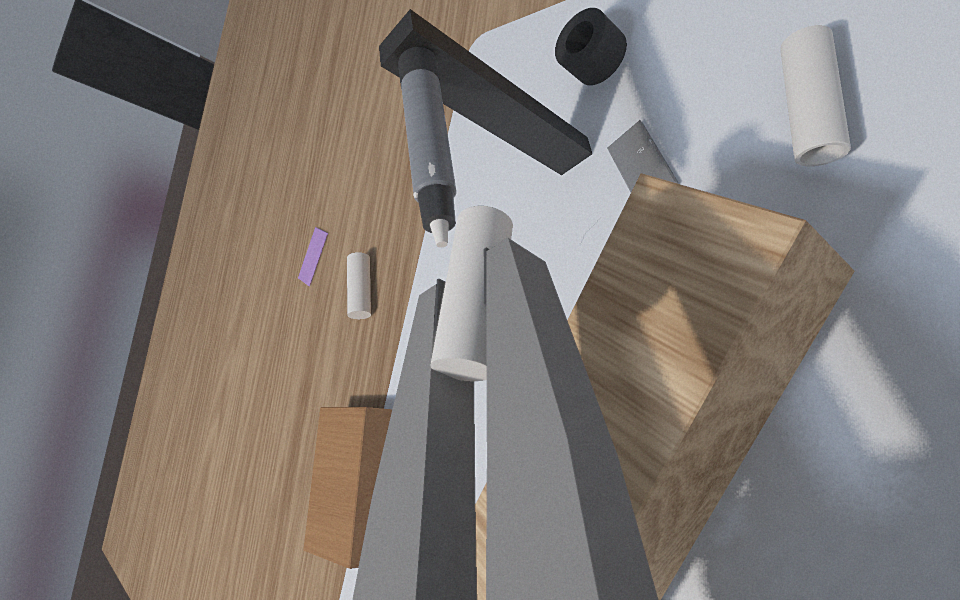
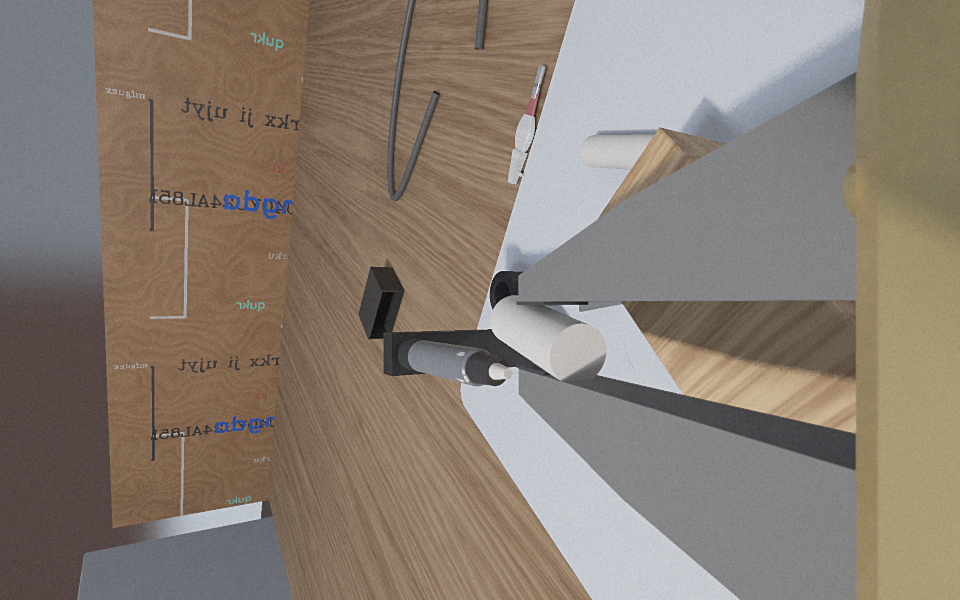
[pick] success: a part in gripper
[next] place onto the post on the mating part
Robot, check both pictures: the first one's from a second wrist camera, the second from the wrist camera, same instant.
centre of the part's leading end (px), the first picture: [485, 222]
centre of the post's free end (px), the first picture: [442, 244]
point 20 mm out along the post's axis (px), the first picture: [450, 310]
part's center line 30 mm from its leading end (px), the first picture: [468, 330]
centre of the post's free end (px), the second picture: [508, 373]
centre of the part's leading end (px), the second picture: [512, 319]
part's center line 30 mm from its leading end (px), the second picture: [559, 344]
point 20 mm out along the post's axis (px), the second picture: [550, 382]
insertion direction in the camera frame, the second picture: [-0.51, 0.00, 0.86]
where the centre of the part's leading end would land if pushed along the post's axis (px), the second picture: [509, 318]
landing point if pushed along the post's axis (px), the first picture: [484, 215]
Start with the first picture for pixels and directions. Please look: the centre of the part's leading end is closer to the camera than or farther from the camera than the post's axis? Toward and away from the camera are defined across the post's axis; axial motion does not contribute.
closer
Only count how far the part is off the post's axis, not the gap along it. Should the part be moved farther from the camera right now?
Yes
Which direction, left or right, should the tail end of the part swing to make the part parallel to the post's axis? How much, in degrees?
right, 16°
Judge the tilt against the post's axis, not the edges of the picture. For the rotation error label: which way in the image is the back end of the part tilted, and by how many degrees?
Left, 16°
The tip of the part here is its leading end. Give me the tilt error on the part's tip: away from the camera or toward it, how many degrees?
Away from the camera, 3°
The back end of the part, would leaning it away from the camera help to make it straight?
Yes
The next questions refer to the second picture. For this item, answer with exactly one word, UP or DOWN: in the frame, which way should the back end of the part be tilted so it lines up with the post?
UP
